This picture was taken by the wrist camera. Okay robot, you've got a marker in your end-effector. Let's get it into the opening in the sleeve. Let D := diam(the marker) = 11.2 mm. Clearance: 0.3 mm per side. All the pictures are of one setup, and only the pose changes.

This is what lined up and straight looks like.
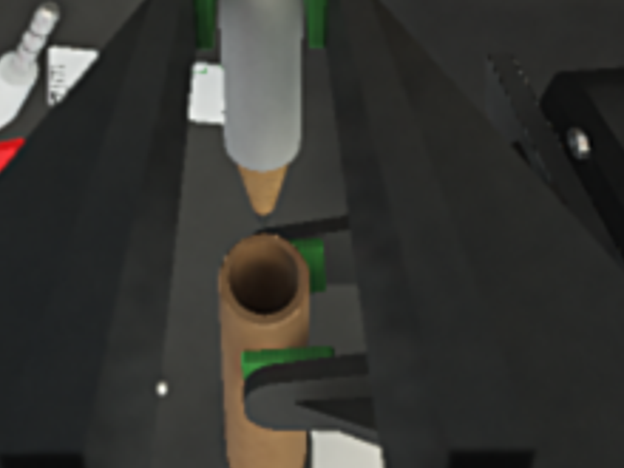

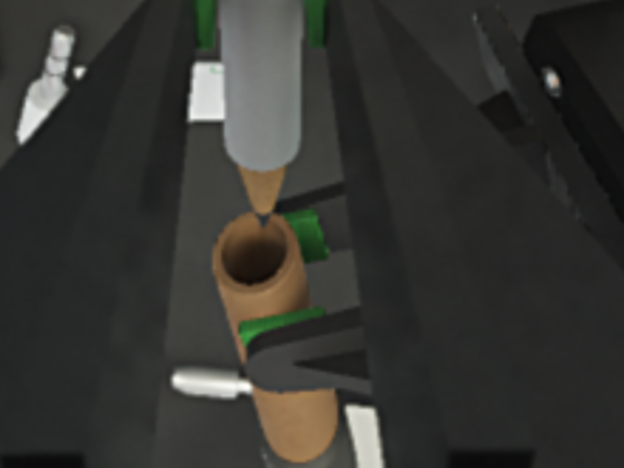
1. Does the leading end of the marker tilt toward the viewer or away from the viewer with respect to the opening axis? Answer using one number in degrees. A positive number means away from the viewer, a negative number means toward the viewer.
3.0
